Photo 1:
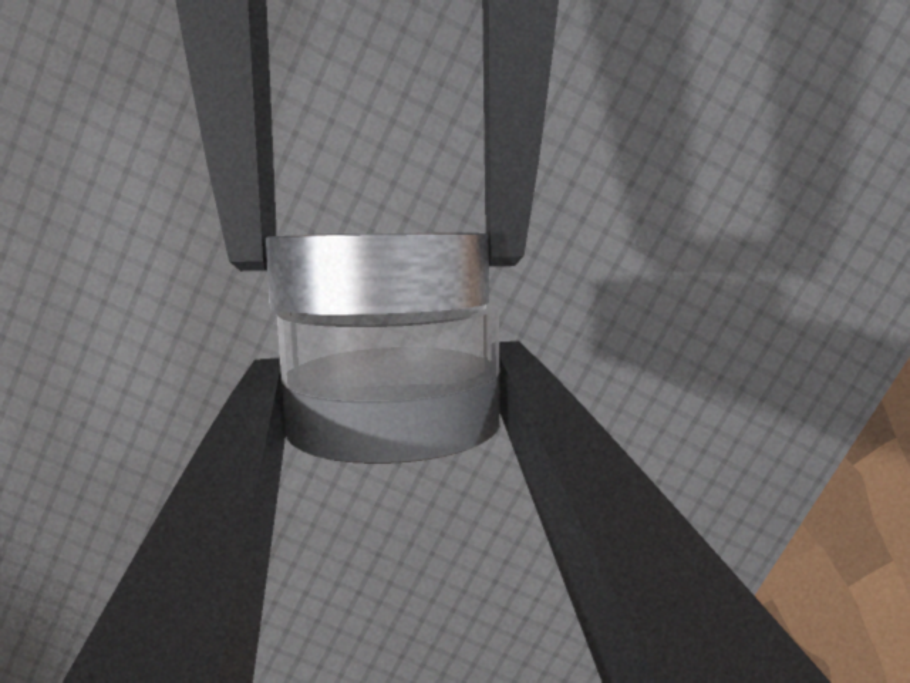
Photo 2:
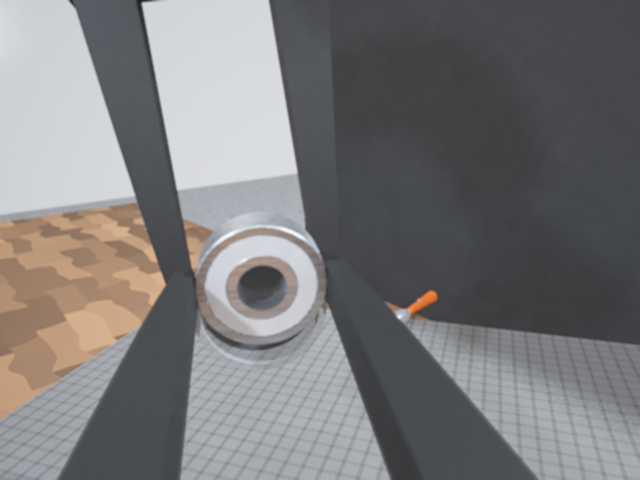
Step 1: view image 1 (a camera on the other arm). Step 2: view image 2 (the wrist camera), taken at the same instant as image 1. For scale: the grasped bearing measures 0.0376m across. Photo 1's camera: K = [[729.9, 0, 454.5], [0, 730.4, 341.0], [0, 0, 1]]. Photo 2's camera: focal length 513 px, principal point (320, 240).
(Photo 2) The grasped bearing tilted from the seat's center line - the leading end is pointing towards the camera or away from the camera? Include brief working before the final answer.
If it were straight, the grasped bearing would be seen about 21° from end-on
It's seen about 25° from end-on
Its rear end leans 25 - 21 = 4° away from the camera, so its leading end points towards the camera
So: Towards
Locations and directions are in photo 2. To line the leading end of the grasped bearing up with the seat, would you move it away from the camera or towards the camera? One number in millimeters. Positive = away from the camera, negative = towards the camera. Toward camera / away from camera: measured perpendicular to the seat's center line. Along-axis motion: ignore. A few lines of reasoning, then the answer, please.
Photo 2: leading end at (260, 271), seat at (260, 312)
Photo 1: leading end at (381, 303), seat at (389, 307)
Let g be the gap along the axis, d the offset away from photo 2's camera, and s the offset to the right in photo 2
s ≈ 1.7 mm
In photo 2 it looks -12.3 mm out along the axis: 0.43 g + 0.9 d - 0.01 s = -12.3
In photo 1 it looks 0.8 mm out along the axis: 0.99 g + 0.15 d = 0.8
Solving: g = 3.1 mm, d = -15.1 mm
So: 15.1
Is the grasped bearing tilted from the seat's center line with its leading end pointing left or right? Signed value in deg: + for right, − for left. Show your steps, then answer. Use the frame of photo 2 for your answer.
Leading end at (260, 271)
10 mm back along its center line: (262, 285)
If it were straight, that would be at (262, 283)
The difference has a component of 0.5 px left
At about 3.52 px/mm, that's 0.5 / 3.52 = 0.1 mm
Its rear end leans asin(0.1 / 10) = 1° that way, so its leading end points right
So: 1
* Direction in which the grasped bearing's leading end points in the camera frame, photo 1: [0.02, 0.99, 0.13]
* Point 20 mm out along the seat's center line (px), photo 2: (265, 342)
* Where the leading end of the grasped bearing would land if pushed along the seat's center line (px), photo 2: (259, 267)
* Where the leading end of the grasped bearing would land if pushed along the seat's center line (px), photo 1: (381, 321)
